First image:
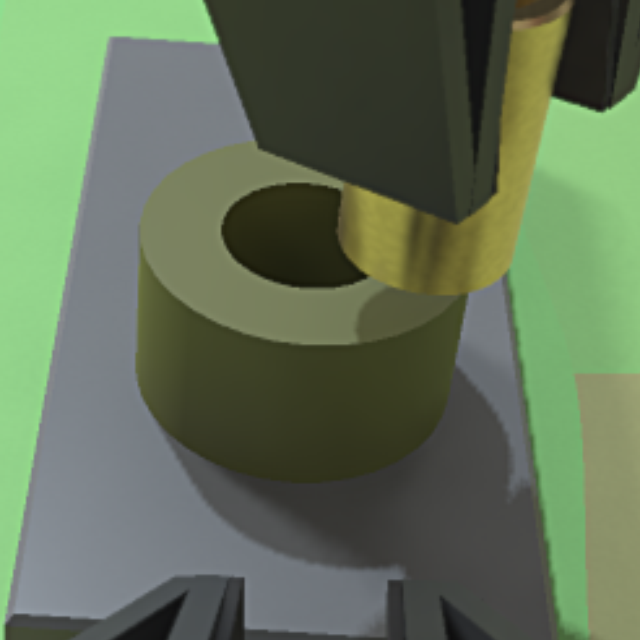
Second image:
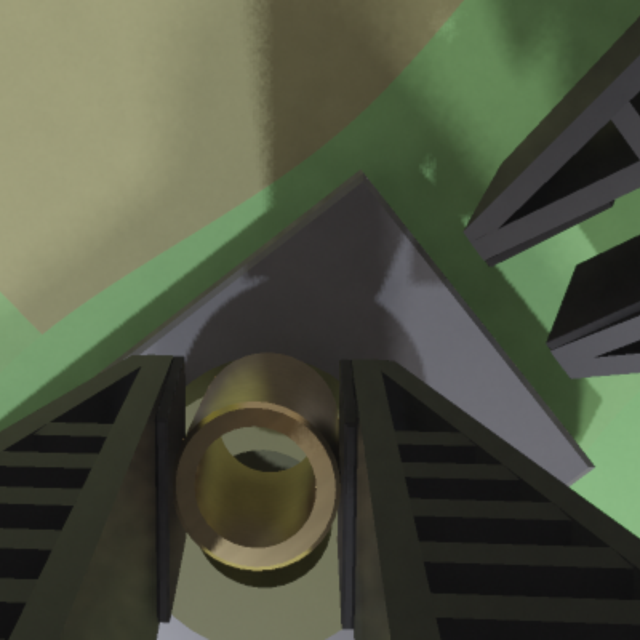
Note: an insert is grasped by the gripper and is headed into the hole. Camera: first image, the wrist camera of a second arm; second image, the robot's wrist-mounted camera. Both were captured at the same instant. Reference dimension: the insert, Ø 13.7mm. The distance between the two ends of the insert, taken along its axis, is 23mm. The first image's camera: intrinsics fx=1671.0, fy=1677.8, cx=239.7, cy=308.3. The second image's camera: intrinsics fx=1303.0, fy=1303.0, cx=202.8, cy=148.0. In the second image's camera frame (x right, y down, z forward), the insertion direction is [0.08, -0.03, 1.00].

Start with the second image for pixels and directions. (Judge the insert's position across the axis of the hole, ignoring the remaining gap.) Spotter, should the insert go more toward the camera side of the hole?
No
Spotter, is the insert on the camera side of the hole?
Yes
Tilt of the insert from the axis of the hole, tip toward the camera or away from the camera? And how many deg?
away, 1 deg
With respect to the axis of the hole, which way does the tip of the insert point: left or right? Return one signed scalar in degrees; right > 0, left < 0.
1
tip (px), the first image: (425, 238)
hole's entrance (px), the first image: (307, 233)
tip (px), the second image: (268, 422)
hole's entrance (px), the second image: (262, 519)
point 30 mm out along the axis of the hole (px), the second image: (247, 638)
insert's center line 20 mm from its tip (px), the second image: (257, 477)
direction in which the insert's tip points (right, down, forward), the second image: [0.10, -0.02, 0.99]
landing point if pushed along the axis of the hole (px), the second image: (270, 407)
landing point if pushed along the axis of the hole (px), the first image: (414, 301)
